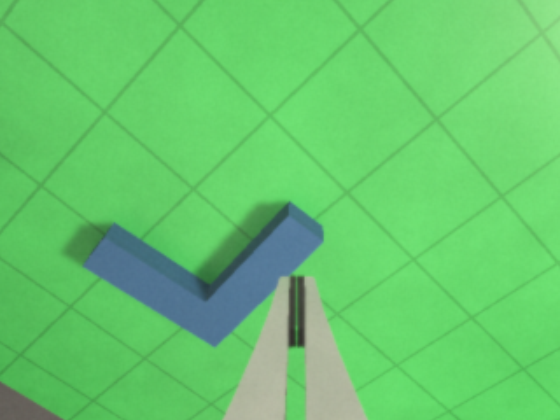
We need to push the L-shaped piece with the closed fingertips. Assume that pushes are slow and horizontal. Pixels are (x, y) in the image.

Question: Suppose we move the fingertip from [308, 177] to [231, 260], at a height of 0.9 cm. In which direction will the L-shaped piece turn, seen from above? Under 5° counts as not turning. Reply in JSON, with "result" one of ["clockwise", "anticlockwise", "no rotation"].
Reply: {"result": "no rotation"}
